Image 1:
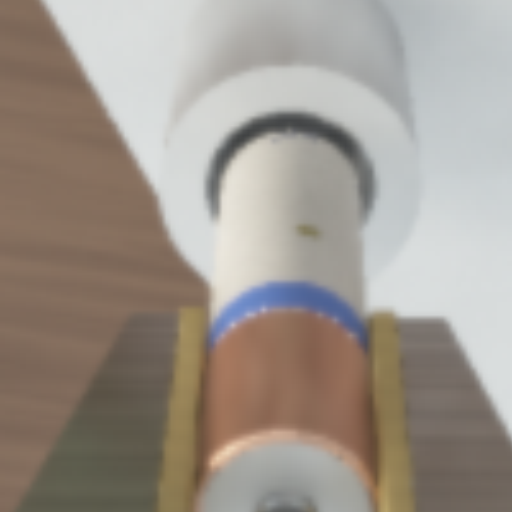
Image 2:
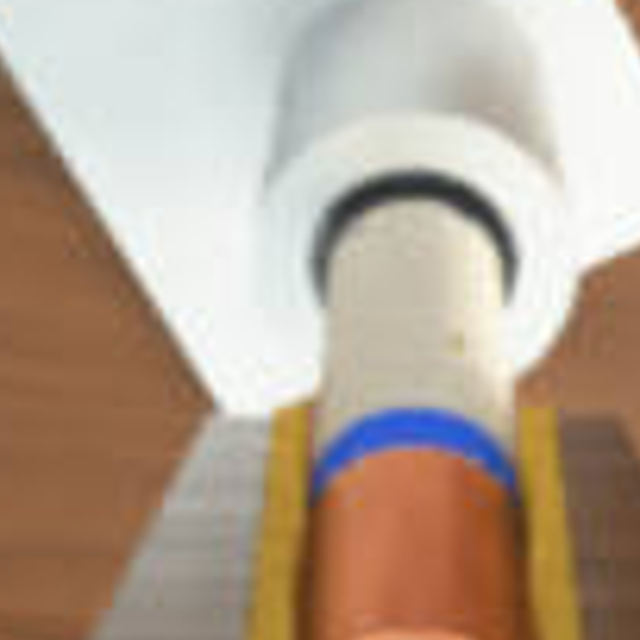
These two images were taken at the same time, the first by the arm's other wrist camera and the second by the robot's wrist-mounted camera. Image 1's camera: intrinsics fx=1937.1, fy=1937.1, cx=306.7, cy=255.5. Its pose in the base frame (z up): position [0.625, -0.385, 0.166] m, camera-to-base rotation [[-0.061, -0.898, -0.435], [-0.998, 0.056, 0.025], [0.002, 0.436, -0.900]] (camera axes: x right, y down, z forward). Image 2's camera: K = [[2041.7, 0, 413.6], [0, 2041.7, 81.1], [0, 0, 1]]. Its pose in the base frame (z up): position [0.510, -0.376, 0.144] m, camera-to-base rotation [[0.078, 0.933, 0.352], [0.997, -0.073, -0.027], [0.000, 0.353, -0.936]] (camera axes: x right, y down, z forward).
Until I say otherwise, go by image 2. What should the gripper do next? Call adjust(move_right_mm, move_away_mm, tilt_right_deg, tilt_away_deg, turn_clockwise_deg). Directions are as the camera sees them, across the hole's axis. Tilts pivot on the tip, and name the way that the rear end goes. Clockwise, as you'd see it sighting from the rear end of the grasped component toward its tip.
adjust(0.0, -0.2, 0, 0, 0)
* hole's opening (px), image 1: [290, 189]
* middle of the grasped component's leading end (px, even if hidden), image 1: [290, 193]
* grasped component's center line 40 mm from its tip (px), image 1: [286, 476]
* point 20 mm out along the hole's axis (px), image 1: [288, 309]
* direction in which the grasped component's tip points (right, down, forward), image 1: [0.00, -0.44, 0.90]
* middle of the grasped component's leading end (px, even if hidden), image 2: [414, 275]
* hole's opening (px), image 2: [413, 265]
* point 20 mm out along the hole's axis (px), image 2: [413, 430]
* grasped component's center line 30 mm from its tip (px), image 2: [414, 553]
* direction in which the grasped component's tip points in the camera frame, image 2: [0.00, -0.35, 0.94]
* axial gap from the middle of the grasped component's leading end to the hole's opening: 1.2 mm
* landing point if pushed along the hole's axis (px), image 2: [414, 267]
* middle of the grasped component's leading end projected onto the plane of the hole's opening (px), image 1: [290, 187]
